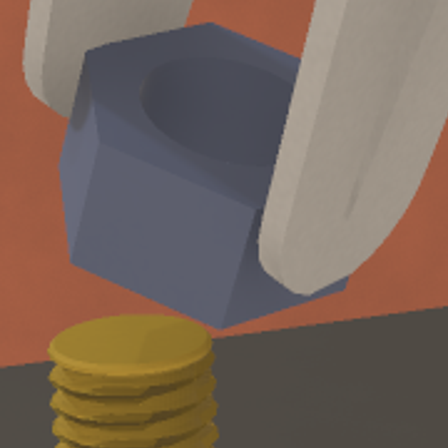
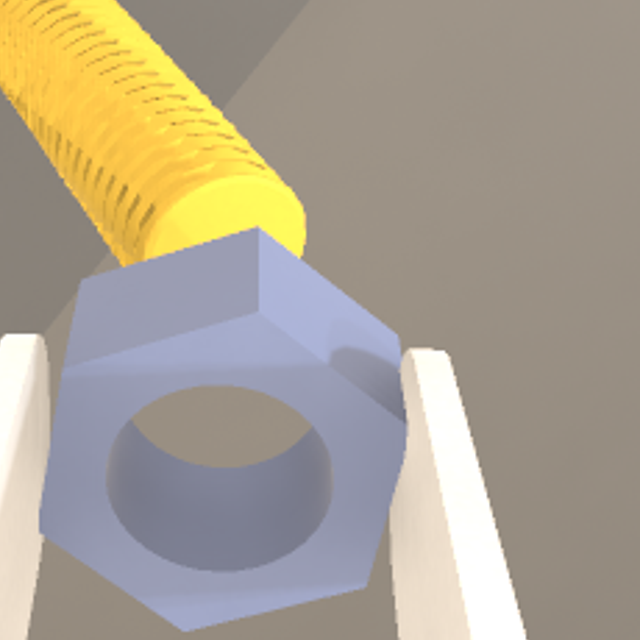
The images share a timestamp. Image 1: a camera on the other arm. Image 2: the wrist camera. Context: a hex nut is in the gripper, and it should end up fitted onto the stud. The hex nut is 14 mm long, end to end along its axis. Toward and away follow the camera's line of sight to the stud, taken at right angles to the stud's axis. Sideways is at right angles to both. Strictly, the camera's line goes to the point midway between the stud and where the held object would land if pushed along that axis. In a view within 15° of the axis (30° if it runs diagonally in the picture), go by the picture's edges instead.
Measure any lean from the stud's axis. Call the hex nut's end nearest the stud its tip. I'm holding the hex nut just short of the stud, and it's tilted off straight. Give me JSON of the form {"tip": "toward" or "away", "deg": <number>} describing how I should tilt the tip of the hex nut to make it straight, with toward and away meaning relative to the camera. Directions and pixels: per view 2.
{"tip": "toward", "deg": 18}
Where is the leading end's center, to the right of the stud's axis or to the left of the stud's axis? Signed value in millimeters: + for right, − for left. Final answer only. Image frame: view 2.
-7
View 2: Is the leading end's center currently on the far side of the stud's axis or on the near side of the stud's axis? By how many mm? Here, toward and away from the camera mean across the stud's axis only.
Far side, 2 mm
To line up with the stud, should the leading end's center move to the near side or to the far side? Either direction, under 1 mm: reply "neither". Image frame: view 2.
Near side
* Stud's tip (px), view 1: (130, 338)
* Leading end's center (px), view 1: (198, 228)
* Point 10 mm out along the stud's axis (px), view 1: (124, 236)
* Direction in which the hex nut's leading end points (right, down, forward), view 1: [-0.21, 0.81, 0.54]
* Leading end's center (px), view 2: (222, 382)
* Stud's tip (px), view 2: (227, 256)
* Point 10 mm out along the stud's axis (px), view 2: (277, 319)
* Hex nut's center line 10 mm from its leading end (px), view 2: (220, 453)
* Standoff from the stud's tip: 10 mm
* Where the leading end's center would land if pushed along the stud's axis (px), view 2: (175, 315)
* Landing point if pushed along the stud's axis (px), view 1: (203, 333)
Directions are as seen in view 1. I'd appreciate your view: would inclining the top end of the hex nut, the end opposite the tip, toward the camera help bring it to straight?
No
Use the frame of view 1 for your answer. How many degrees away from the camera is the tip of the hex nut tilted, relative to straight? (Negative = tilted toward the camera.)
21°
